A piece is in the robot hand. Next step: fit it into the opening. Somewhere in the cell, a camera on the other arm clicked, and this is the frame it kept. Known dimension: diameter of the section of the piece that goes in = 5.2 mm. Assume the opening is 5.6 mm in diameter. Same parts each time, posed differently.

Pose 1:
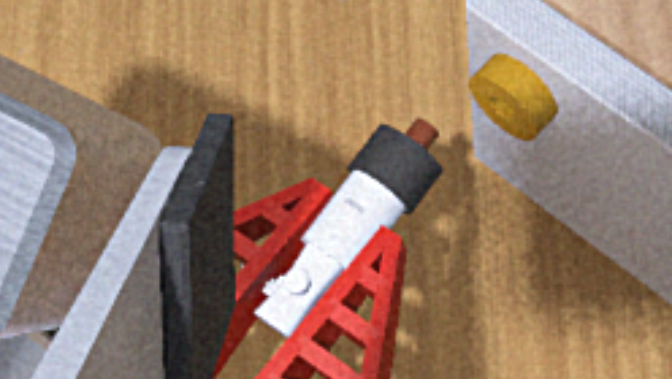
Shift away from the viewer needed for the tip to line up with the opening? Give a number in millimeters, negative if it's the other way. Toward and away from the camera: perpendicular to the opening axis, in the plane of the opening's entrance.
-3.9

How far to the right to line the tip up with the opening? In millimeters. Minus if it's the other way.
7.6

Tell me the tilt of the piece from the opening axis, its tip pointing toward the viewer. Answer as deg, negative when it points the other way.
6
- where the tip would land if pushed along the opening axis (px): (467, 86)

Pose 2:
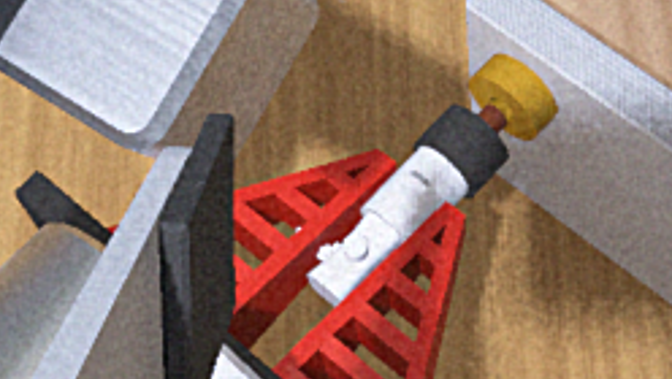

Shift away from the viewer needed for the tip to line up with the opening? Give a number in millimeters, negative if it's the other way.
0.0

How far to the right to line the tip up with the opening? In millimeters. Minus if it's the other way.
0.0

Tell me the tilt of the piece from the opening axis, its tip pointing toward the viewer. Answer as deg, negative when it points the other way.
0
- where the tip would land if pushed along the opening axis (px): (502, 108)

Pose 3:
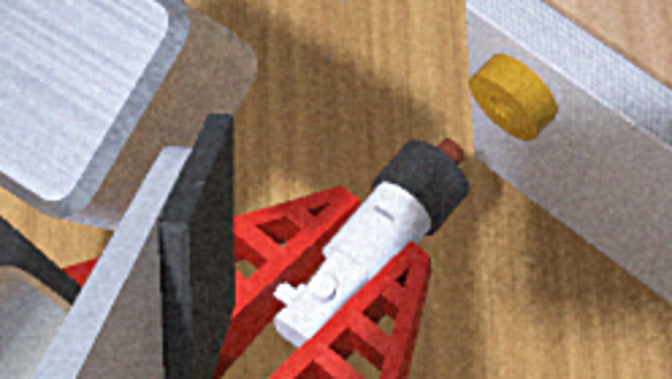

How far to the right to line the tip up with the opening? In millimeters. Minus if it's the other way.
1.3

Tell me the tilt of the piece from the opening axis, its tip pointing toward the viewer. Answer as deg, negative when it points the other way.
-7
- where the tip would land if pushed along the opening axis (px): (496, 104)

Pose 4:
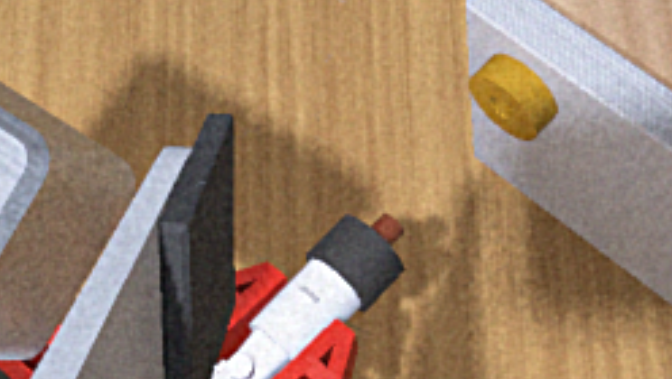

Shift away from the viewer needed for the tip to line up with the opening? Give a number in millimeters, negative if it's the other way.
-0.2

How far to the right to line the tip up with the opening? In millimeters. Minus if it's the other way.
-0.1

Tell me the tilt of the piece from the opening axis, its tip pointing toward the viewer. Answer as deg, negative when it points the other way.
0
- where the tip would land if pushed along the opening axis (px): (502, 109)

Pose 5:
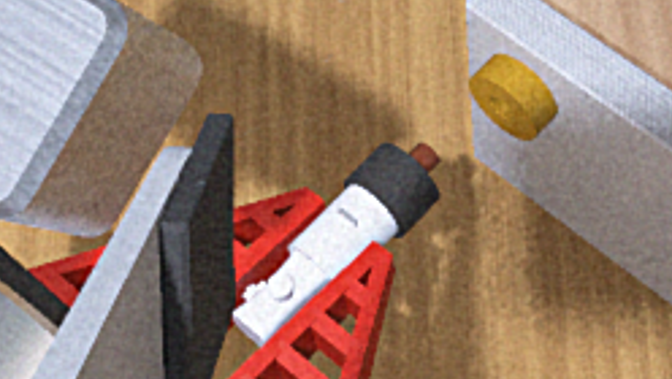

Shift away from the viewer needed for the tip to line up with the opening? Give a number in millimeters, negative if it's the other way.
-1.3

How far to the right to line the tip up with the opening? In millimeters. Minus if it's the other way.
4.0

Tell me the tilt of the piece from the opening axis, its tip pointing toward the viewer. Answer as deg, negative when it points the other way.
-1
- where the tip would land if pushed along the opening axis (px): (484, 95)

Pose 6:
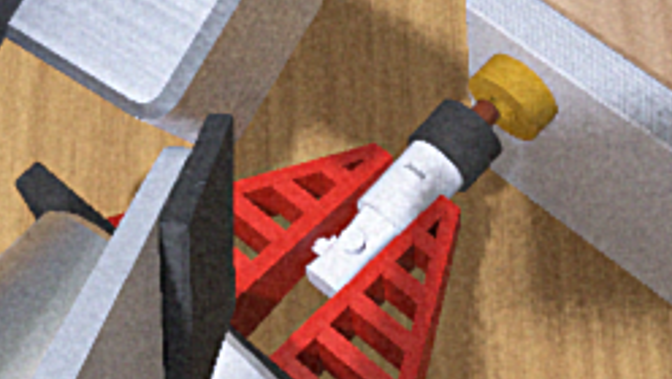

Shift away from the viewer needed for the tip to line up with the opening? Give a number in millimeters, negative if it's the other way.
-3.3

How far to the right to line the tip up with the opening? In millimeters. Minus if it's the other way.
1.8

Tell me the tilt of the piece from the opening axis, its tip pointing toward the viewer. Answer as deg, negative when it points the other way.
-1
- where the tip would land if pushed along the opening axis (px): (490, 107)

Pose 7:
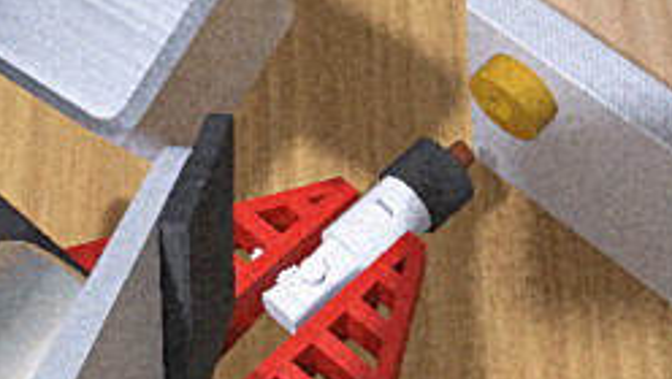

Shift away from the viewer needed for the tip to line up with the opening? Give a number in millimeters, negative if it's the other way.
-1.7

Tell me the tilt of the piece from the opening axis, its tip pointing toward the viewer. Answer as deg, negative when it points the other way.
-3
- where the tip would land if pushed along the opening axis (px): (501, 113)

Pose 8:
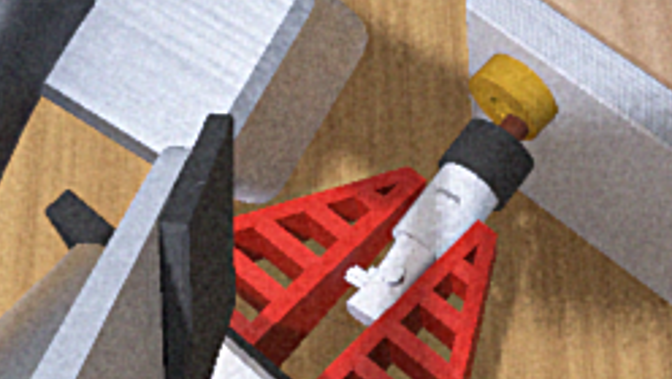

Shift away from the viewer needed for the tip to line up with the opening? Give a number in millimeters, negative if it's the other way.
1.4

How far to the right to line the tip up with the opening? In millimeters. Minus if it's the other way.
-4.0
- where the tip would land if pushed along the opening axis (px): (519, 121)
